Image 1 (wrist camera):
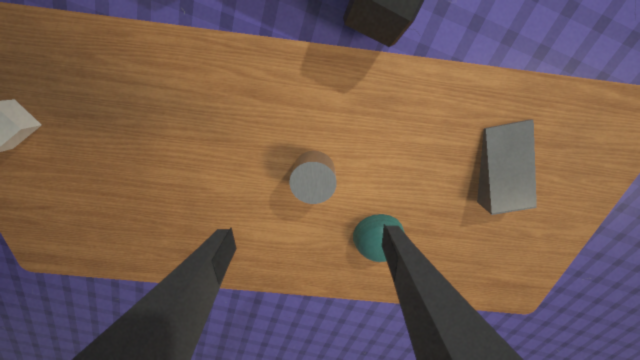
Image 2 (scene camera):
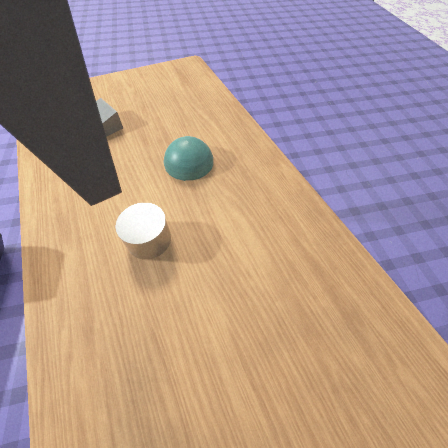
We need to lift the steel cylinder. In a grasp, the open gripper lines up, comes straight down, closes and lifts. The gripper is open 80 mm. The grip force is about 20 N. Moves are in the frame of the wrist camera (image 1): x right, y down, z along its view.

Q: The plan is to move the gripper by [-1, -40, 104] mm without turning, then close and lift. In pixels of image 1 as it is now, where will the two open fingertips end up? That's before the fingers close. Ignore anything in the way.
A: [271, 171] and [352, 169]

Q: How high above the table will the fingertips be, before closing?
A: 8 mm

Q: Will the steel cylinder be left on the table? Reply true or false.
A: false

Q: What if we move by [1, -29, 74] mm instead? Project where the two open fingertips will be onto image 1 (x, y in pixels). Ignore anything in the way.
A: [266, 183] and [359, 181]

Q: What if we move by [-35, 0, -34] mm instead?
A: [114, 259] and [316, 256]

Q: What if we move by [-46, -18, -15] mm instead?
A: [125, 207] and [292, 203]

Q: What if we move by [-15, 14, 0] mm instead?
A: [207, 263] and [354, 260]
